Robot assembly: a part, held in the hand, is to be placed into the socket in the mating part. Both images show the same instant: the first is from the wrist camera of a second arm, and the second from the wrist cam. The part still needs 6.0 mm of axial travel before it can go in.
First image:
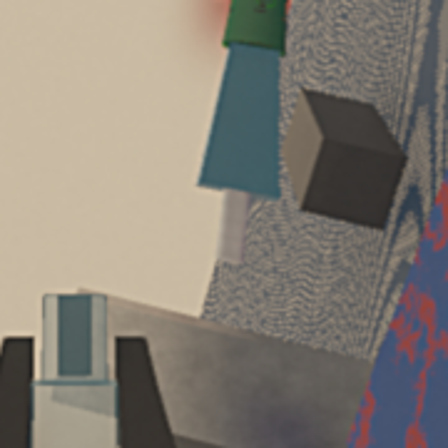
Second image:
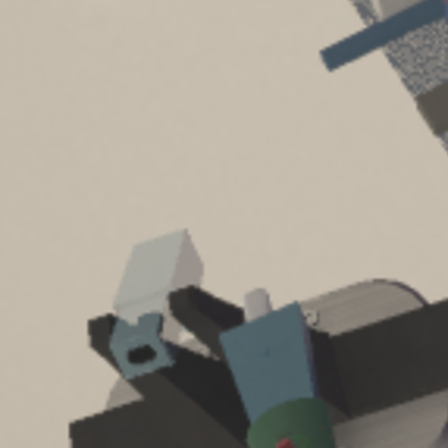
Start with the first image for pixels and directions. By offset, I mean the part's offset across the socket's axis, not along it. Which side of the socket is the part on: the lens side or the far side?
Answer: the far side
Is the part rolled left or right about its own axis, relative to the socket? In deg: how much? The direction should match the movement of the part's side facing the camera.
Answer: Unclear from this view: somewhere between 5 degrees left and 27 degrees right. I'd look again from closer, or from another side.
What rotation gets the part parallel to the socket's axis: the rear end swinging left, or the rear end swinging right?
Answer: Left
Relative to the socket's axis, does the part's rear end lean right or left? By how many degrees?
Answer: Right, 11 degrees
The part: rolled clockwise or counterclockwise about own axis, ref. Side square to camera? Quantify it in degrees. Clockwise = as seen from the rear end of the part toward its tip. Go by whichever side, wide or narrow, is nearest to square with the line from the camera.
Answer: Hard to tell from this view: probably between 25 degrees clockwise and 16 degrees counterclockwise. A closer look or another angle would help.
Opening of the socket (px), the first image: (74, 294)
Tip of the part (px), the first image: (228, 260)
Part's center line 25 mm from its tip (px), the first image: (244, 129)
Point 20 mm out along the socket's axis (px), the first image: (74, 177)
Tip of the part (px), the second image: (254, 296)
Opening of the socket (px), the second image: (141, 355)
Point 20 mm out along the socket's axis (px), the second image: (122, 419)
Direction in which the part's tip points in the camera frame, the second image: [-0.16, -0.22, 0.96]
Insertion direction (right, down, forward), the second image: [0.02, -0.29, 0.96]
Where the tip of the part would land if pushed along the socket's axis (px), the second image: (256, 280)
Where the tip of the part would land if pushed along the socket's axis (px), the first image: (231, 295)
